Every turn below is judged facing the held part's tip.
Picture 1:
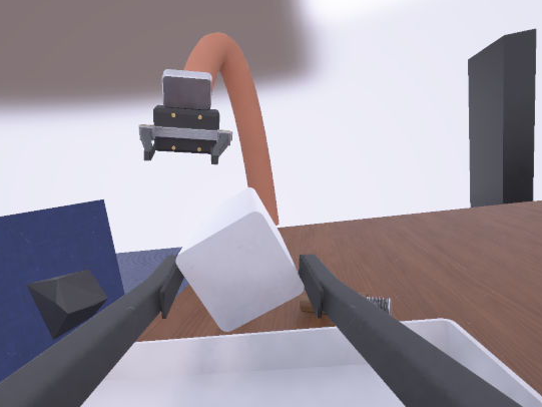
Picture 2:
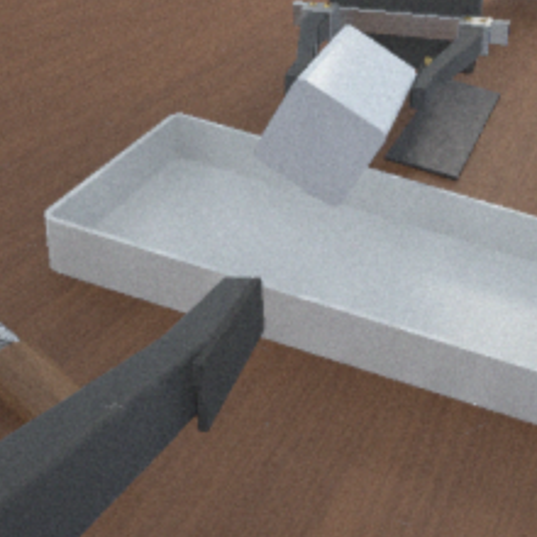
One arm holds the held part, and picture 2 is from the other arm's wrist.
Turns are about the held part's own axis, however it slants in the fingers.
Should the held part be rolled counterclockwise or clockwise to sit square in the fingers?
Counterclockwise
